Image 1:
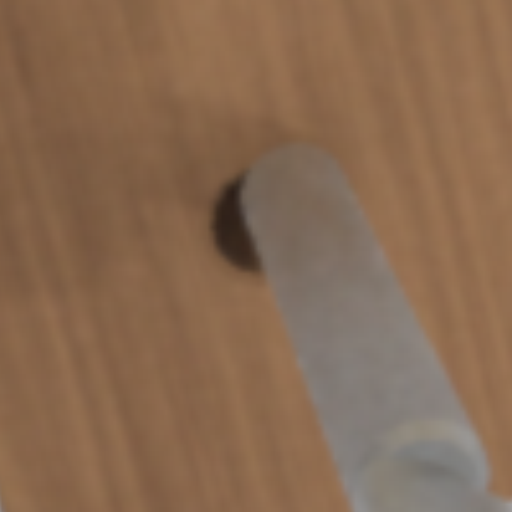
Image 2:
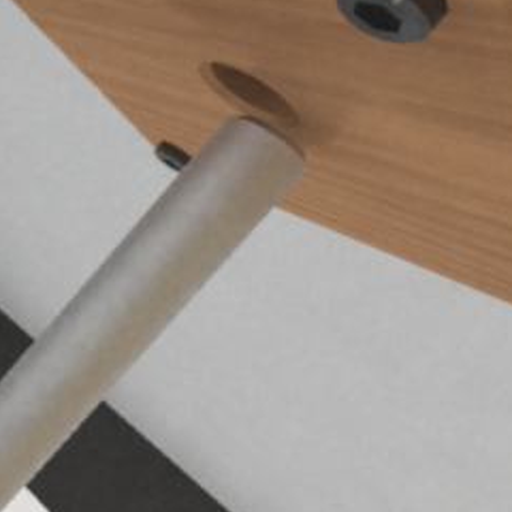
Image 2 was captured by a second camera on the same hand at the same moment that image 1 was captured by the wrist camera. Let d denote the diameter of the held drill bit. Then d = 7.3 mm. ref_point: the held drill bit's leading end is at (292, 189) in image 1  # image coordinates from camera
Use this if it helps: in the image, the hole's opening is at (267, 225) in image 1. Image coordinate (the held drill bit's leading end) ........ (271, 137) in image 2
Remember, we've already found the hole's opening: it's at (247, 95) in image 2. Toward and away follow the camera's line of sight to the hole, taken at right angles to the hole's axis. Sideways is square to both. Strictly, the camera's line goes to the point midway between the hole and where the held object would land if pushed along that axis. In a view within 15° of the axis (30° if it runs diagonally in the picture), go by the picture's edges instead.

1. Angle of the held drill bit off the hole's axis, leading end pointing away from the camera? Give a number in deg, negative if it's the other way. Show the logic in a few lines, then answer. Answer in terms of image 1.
Leading end at (292, 189)
30 mm back along its center line: (378, 387)
If it were straight, that would be at (378, 370)
The difference has a component of 15.5 px away from the camera
At about 15.89 px/mm, that's 15.5 / 15.89 = 1.0 mm
Its tail end leans asin(1.0 / 30) = 2° that way, so its leading end points toward the camera
Answer: -2
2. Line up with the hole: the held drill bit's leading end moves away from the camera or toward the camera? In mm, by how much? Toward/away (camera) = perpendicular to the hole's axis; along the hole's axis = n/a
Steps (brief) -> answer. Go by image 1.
Image 1: leading end at (292, 189), hole at (267, 225)
Image 2: leading end at (271, 137), hole at (247, 95)
Let g be the gap along the axis, d the offset away from image 1's camera, and s the offset to the right in image 1
s ≈ 2.6 mm
In image 1 it looks -1.6 mm out along the axis: 0.39 g + 0.92 d - 0.02 s = -1.6
In image 2 it looks 1.6 mm out along the axis: 0.96 g + 0.23 d + 0.18 s = 1.6
Solving: g = 1.8 mm, d = -2.4 mm
Answer: away, 2.4 mm
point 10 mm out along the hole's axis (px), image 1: (289, 279)
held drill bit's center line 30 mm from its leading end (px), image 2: (25, 418)
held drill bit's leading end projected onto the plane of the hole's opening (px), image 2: (287, 118)
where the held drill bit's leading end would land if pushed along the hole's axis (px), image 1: (287, 180)
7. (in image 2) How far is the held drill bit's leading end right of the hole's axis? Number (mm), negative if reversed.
3.5
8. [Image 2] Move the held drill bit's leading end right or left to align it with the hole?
left
